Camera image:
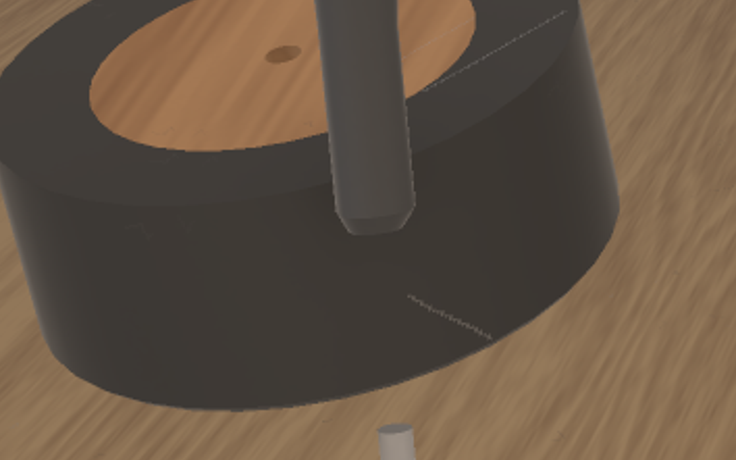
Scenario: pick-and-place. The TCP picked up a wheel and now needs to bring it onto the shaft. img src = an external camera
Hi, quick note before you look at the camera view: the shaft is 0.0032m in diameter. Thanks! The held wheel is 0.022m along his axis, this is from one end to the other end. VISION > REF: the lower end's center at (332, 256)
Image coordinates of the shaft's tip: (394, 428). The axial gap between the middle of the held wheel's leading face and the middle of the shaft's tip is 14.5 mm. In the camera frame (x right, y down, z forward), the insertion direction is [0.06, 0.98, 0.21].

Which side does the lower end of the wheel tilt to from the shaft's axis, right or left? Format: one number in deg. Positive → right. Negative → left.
7
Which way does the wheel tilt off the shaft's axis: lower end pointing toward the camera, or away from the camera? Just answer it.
Away
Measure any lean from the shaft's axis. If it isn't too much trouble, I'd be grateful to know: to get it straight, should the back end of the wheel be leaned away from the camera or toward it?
Away
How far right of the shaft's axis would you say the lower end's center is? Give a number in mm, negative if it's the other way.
-4
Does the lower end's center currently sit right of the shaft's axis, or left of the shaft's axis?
Left
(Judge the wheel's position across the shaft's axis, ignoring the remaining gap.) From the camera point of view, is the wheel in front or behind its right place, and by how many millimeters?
Behind, 10 mm
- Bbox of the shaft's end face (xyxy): [377, 423, 412, 433]
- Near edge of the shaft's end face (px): (395, 433)
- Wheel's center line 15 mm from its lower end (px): (298, 117)
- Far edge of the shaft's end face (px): (394, 423)
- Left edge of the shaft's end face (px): (377, 430)
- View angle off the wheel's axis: 62°
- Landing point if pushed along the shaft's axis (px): (347, 402)
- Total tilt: 15°
